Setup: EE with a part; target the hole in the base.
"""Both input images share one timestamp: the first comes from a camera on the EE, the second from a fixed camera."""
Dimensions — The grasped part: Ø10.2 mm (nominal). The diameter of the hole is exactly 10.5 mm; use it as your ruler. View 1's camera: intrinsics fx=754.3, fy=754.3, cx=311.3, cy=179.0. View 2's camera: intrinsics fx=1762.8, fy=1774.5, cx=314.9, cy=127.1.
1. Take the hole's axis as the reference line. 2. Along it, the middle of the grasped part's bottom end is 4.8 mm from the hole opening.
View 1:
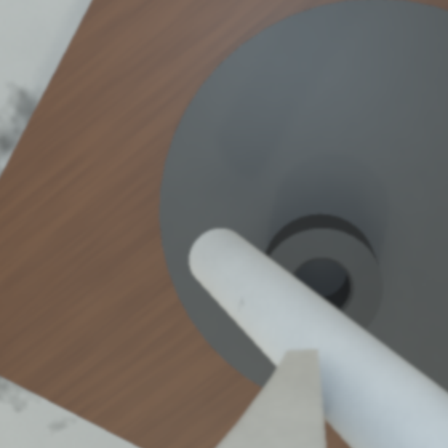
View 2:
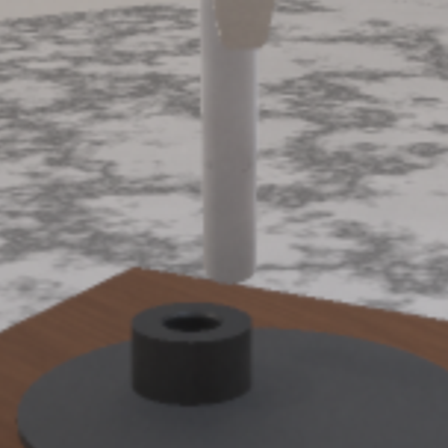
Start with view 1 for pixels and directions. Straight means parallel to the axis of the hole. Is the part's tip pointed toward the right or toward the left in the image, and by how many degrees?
Toward the left, 23°

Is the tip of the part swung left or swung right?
It's swung left.

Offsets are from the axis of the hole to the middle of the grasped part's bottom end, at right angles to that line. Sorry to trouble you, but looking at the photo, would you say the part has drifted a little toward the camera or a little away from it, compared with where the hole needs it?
toward

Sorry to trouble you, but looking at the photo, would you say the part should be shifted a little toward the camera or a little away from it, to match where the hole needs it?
away

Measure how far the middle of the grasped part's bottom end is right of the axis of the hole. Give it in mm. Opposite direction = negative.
-18.6
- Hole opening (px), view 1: x=321, y=288
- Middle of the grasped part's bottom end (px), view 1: x=218, y=257
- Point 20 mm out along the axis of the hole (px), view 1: x=325, y=329
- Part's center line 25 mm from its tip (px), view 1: x=269, y=304
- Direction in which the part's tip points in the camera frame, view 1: [-0.40, -0.17, 0.90]
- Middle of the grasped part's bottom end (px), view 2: x=229, y=266
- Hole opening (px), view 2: x=191, y=321
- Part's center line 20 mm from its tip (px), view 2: x=229, y=183
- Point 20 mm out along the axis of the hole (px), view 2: x=191, y=215
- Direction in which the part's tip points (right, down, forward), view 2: [-0.02, 0.82, 0.58]
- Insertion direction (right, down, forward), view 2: [-0.01, 0.98, 0.22]
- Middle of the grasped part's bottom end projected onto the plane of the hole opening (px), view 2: x=229, y=290
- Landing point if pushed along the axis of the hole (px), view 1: x=221, y=250

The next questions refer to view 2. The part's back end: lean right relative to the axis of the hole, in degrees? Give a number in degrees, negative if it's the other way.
-1
